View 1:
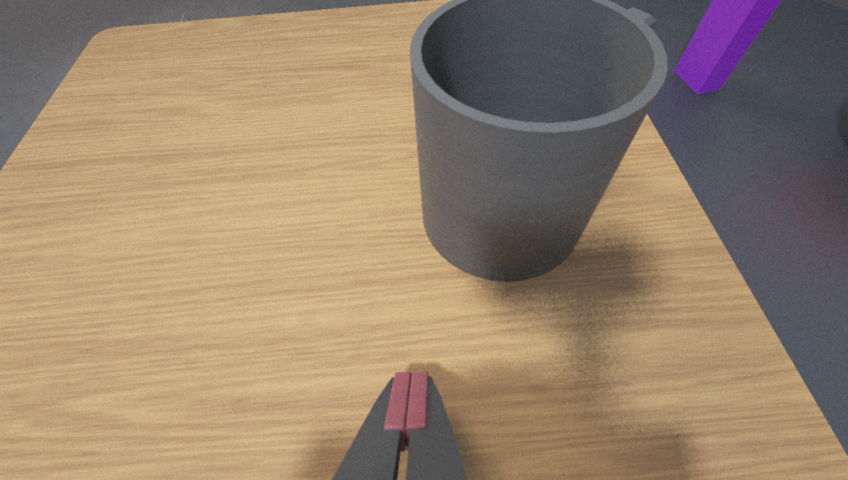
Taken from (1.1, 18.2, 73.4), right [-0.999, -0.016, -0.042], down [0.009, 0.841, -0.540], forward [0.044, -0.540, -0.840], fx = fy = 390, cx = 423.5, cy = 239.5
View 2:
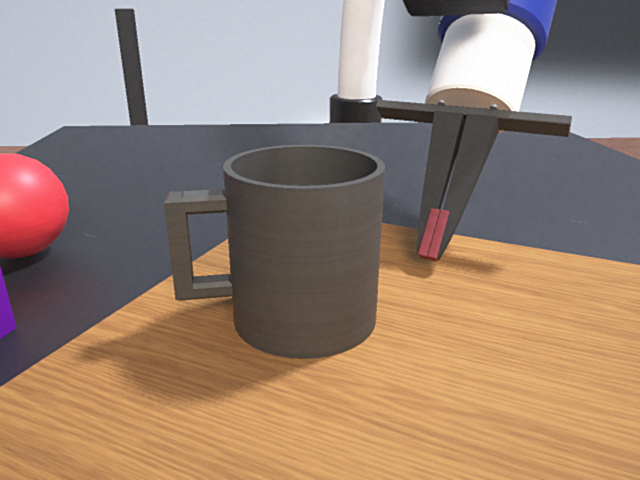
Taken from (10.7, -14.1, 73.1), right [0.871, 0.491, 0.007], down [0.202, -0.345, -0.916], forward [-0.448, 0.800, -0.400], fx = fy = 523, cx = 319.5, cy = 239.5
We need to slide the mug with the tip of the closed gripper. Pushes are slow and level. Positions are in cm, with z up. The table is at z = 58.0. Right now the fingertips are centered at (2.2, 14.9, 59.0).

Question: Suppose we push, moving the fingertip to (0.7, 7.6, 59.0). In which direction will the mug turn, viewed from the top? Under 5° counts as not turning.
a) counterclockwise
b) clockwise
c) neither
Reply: b
